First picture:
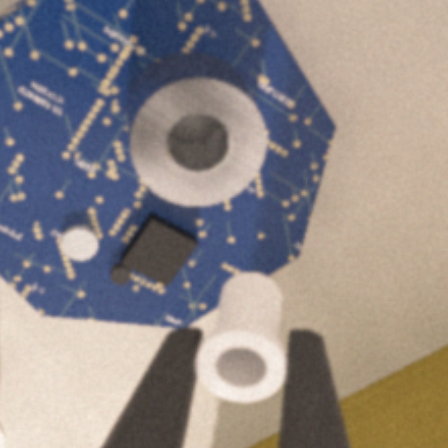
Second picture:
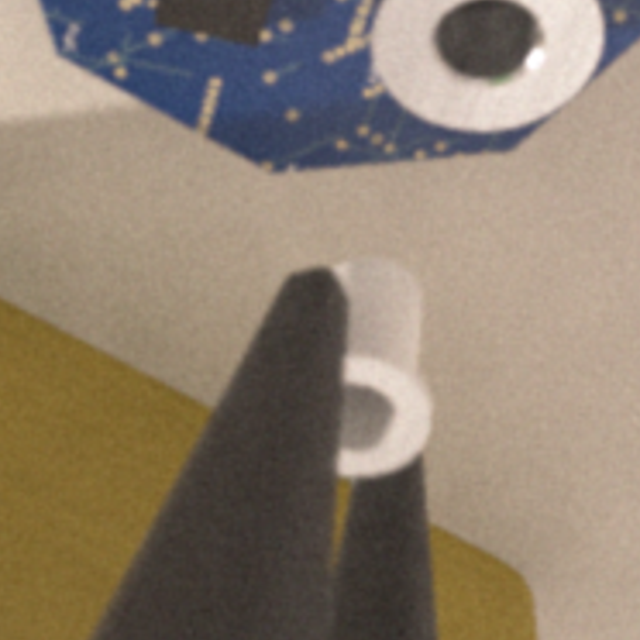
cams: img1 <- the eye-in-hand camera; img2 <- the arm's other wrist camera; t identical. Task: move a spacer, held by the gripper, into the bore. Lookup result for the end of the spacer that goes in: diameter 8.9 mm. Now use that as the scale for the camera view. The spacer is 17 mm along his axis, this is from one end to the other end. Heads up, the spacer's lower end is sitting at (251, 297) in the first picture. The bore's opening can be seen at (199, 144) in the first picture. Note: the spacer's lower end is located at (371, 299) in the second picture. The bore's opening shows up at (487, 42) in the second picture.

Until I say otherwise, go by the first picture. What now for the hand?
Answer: Swing the spacer's tail end 14 degrees right, pivoting on its leading end. Move the spacer 0.9 mm left and 14.4 mm toward the camera. Then slide it straight in.
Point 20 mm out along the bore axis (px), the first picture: (216, 201)
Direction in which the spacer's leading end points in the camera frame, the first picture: [0.02, -0.59, 0.81]
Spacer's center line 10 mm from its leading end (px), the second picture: (361, 368)
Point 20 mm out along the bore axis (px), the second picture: (504, 189)
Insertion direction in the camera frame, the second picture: [-0.07, -0.76, 0.65]
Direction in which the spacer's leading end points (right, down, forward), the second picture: [0.02, -0.59, 0.81]
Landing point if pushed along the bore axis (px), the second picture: (365, 113)
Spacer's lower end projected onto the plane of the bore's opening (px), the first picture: (227, 219)
